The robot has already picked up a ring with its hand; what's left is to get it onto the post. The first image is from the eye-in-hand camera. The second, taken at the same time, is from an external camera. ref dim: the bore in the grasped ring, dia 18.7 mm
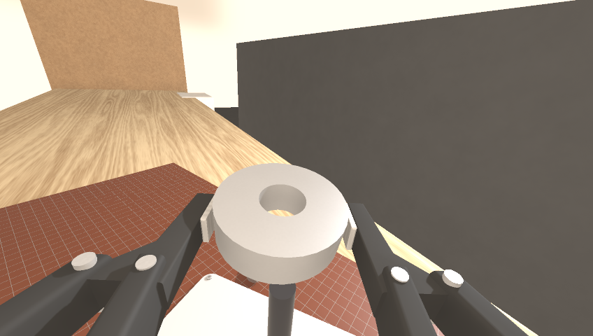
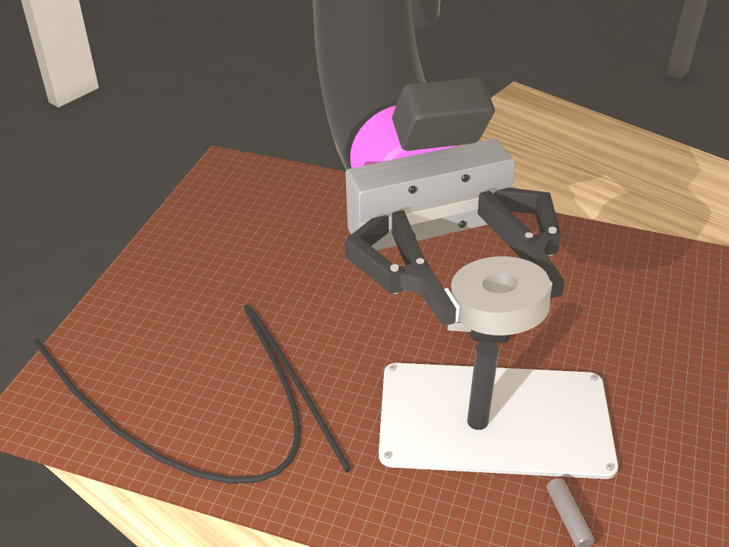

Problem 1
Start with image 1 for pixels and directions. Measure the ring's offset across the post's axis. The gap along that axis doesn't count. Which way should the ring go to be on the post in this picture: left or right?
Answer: right
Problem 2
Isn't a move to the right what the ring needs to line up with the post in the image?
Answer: Yes
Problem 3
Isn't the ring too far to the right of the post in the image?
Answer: No
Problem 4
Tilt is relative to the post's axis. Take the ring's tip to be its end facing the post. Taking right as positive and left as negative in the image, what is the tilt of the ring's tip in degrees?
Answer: -3.7°
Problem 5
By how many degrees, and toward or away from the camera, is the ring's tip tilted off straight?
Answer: 9.2 degrees, away from the camera.
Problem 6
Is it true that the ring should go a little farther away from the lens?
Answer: No
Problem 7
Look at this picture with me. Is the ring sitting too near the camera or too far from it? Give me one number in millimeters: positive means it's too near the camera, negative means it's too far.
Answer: -2.3 mm
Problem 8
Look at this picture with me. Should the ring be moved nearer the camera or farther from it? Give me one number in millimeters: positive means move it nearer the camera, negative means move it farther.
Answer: +2.3 mm
